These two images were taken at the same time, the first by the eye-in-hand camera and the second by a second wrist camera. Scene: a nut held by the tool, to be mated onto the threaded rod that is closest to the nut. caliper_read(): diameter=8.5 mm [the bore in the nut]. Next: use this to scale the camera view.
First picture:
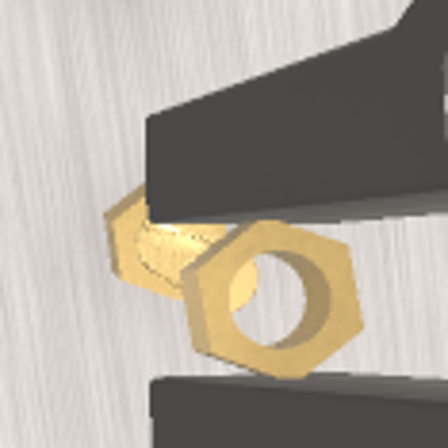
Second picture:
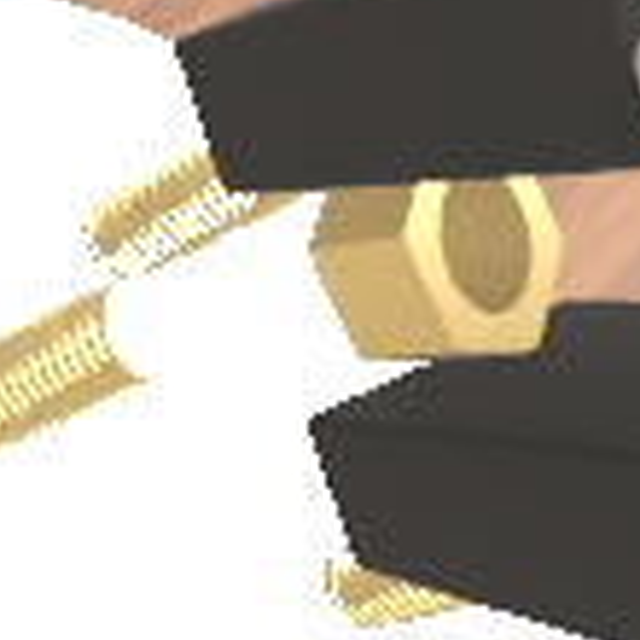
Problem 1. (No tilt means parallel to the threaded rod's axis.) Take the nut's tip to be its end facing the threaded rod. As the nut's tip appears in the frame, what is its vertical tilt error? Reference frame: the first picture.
Tip tilted down

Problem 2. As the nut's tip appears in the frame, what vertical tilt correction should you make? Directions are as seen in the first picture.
Tip tilted up

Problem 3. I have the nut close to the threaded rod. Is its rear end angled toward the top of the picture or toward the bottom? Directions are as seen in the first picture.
Top

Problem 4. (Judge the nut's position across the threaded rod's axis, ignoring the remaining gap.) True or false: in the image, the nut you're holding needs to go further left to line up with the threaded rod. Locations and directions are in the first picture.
False

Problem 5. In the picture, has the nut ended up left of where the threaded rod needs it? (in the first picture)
Yes

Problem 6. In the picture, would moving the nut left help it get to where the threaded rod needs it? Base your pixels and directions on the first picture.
No

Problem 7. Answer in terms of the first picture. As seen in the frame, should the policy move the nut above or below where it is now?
Below
